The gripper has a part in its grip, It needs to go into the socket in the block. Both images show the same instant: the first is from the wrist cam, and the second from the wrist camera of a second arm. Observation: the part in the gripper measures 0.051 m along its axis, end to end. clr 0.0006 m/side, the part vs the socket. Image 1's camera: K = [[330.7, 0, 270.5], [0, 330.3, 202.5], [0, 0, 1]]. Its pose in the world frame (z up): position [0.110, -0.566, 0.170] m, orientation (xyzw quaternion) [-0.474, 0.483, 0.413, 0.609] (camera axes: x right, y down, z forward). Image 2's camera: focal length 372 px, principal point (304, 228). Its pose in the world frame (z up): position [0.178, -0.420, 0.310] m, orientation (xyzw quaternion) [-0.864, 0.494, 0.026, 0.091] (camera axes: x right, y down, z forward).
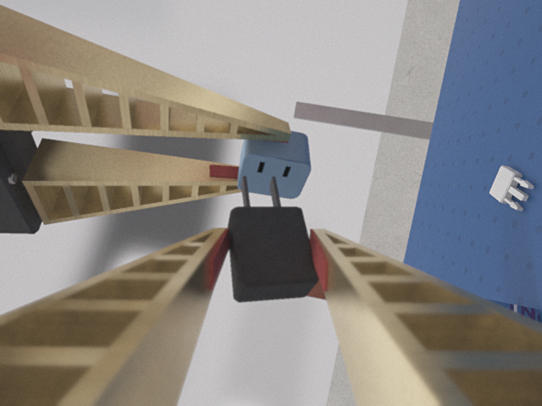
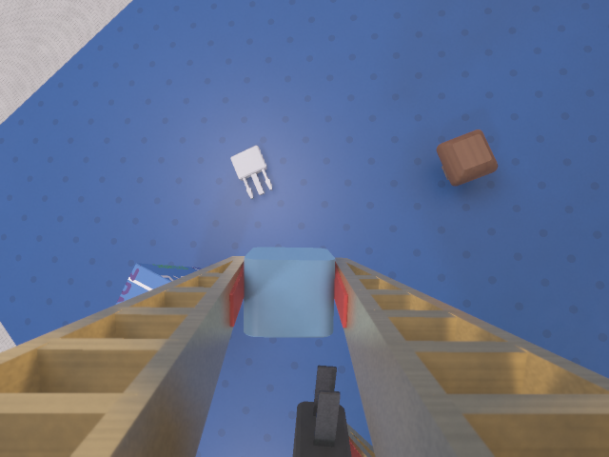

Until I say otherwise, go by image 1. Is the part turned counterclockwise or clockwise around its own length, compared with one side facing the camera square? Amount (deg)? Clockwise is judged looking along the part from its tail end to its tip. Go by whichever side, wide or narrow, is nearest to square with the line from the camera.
Clockwise, 16°

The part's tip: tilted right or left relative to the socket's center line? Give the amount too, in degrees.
Left, 9°

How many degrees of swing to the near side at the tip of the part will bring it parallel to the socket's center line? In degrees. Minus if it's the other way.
-5

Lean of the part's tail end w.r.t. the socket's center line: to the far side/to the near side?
Far side

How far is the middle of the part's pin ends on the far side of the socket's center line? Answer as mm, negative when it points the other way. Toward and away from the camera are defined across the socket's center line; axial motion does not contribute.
-8

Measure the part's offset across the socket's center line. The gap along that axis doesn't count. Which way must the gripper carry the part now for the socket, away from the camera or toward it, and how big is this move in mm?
Away from the camera, 8 mm.

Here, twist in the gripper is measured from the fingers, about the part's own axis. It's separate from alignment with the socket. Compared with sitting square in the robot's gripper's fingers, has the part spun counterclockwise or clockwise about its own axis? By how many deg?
Clockwise, 11°
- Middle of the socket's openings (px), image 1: (273, 169)
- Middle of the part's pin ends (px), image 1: (258, 180)
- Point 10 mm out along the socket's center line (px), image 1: (273, 184)
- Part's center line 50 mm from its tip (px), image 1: (275, 291)
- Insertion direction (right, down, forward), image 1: [0.01, -0.77, 0.64]
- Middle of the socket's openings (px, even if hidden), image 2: (307, 321)
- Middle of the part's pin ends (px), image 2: (328, 378)
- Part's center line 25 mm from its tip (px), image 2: (321, 445)
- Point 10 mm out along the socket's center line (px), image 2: (306, 351)
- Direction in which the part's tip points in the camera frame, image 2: [0.08, -0.97, -0.22]
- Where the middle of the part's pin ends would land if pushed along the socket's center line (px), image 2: (329, 330)
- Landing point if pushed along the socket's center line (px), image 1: (259, 156)

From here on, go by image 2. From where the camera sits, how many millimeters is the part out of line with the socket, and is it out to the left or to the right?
7 mm, to the right

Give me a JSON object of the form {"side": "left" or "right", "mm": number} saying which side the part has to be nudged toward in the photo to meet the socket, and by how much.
{"side": "left", "mm": 7}

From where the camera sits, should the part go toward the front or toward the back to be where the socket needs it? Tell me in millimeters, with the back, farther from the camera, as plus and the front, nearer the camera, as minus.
+8 mm
